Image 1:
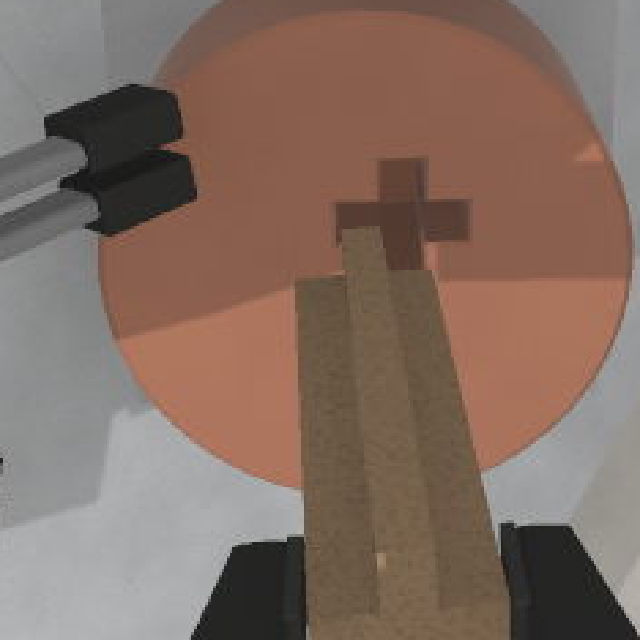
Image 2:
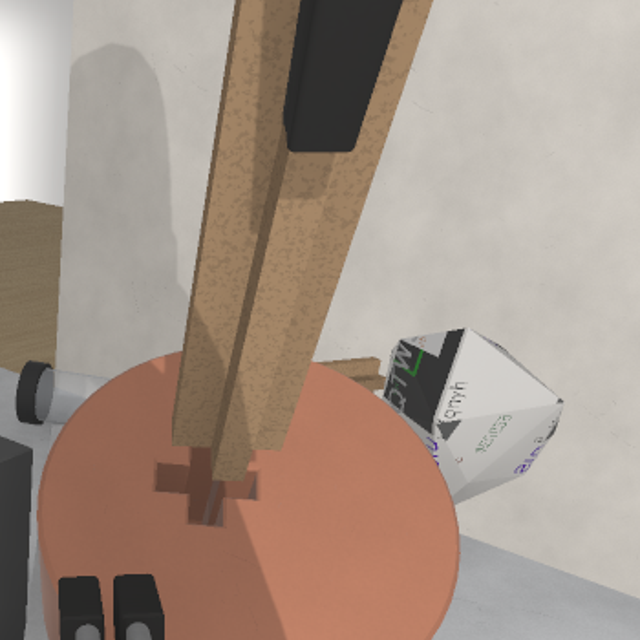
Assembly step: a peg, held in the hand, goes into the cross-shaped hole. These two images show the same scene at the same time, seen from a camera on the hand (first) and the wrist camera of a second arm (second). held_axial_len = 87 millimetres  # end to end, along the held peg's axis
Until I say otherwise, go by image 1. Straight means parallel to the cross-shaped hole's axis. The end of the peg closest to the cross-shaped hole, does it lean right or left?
It leans left.
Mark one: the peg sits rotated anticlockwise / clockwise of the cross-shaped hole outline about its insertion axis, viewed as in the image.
anticlockwise
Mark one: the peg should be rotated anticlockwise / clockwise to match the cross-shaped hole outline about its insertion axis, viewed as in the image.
clockwise
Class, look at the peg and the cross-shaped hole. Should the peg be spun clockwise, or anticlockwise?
clockwise
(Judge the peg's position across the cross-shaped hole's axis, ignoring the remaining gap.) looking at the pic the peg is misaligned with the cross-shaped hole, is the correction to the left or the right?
to the right
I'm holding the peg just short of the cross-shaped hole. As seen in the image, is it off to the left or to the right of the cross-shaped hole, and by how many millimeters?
To the left, 6.7 mm
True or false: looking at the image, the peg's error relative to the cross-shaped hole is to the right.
False
